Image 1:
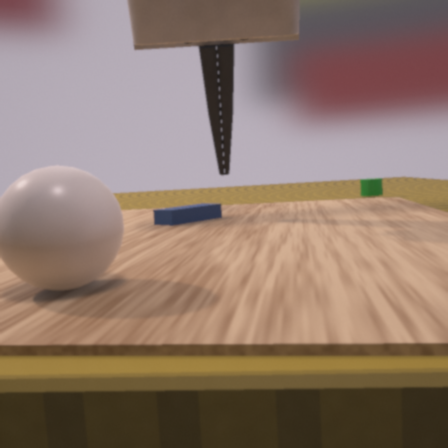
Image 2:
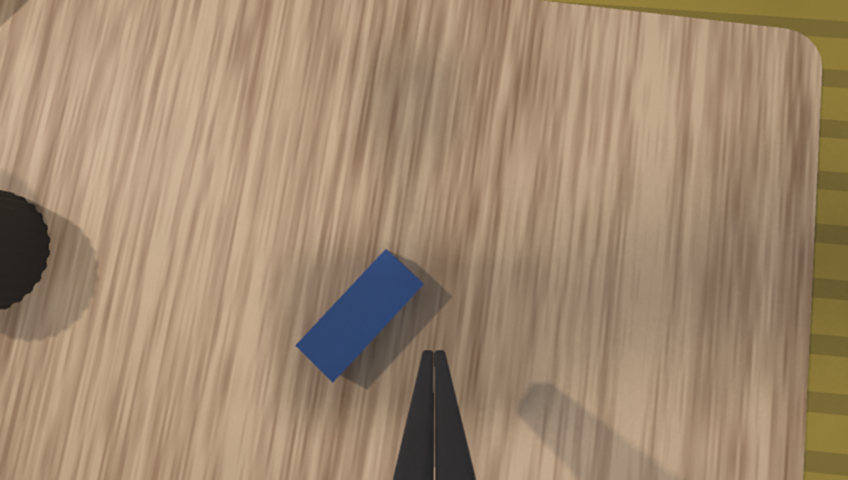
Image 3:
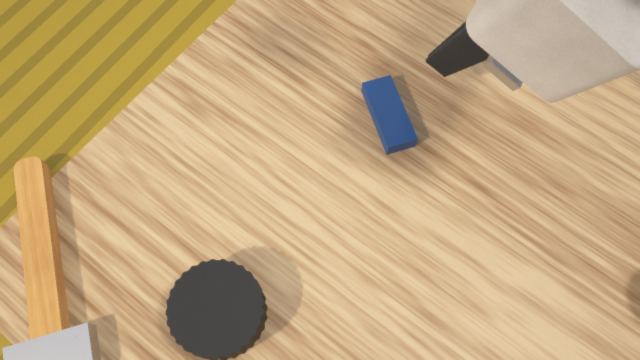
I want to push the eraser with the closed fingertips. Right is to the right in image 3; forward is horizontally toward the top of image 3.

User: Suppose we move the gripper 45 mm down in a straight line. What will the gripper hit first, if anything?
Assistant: The table
